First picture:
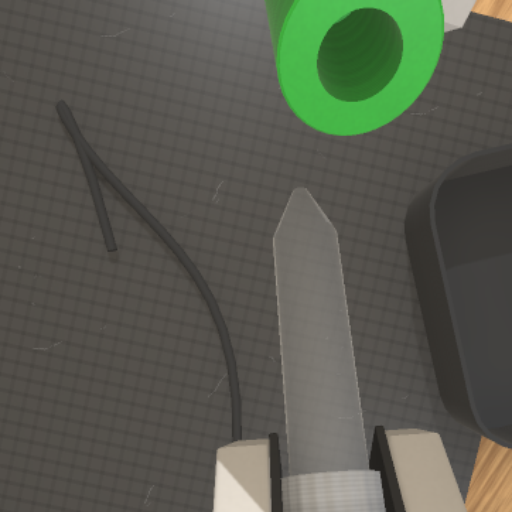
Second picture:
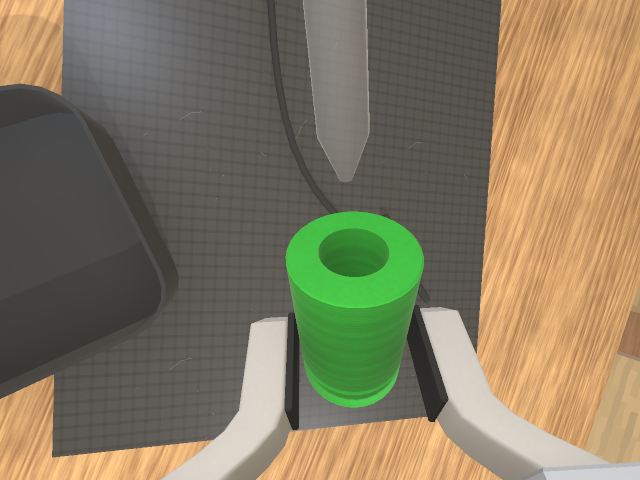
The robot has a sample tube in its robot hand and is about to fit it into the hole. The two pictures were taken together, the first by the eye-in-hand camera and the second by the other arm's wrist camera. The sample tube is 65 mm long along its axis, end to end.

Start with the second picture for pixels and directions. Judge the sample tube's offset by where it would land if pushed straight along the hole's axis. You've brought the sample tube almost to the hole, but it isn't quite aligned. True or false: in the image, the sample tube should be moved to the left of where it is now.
False

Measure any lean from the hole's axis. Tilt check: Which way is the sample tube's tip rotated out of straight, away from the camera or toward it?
The tip is rotated 12° toward the camera.

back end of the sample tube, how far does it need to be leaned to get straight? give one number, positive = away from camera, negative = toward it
-12°

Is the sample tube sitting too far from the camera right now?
Yes

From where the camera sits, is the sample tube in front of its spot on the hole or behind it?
behind

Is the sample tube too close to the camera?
No.

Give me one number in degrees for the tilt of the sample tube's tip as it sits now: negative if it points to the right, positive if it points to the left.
-4°

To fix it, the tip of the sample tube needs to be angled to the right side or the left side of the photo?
It needs to be angled to the left side.
